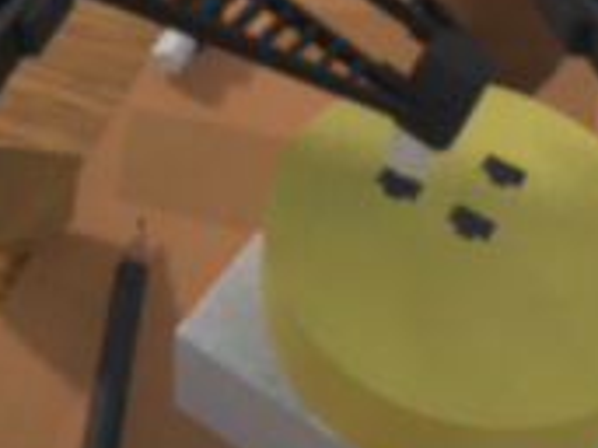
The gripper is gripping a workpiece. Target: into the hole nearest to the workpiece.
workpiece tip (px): (405, 159)
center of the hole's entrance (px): (399, 183)
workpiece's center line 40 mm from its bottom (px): (460, 58)
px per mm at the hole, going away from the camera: 2.9
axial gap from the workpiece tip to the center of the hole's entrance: 9.6 mm
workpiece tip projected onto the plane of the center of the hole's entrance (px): (400, 183)
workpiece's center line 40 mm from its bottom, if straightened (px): (428, 49)
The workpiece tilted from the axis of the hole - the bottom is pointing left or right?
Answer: left
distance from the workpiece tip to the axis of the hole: 0.1 mm
